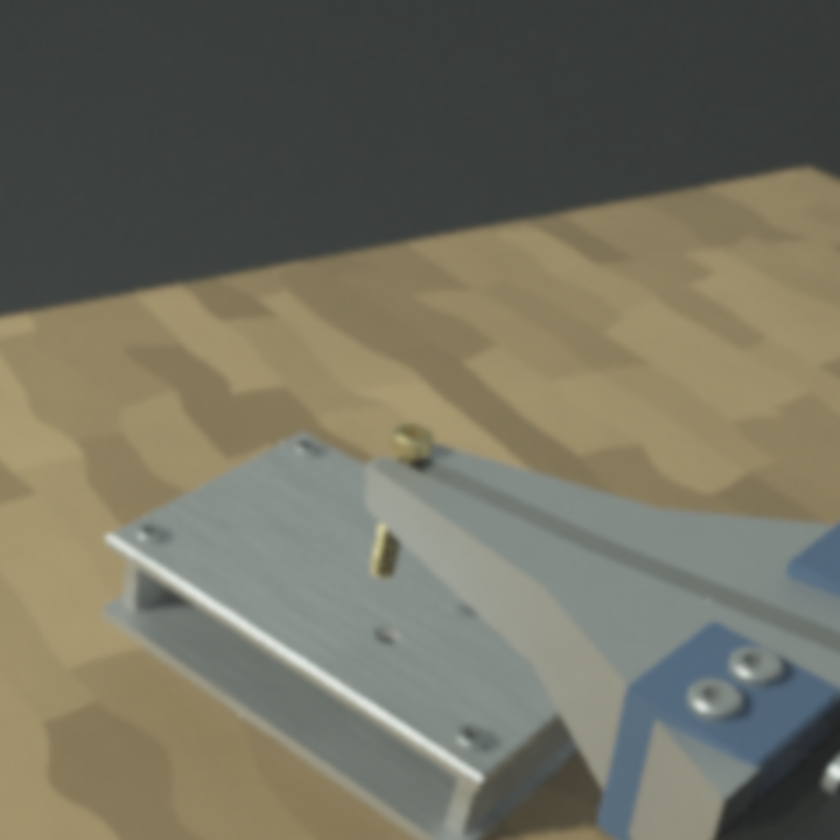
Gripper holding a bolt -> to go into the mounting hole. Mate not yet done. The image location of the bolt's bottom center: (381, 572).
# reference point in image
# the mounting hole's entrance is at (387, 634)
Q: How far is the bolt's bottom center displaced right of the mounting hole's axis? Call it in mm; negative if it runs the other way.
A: -3.0
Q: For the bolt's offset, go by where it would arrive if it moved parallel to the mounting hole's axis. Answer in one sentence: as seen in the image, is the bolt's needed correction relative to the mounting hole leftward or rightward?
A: Its needed correction is rightward.
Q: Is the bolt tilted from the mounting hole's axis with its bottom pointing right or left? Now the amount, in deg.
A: Left, 1°
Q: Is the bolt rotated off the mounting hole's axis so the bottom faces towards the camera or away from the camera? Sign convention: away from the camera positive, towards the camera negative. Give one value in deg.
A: -1
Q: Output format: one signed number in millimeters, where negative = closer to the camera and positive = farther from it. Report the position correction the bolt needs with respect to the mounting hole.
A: -2.2
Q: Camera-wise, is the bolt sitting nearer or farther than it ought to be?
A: farther
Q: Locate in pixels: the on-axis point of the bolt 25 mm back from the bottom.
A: (411, 440)
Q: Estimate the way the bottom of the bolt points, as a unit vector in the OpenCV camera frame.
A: [-0.06, 0.81, 0.59]
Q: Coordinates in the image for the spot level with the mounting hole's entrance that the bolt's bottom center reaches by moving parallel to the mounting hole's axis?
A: (371, 622)
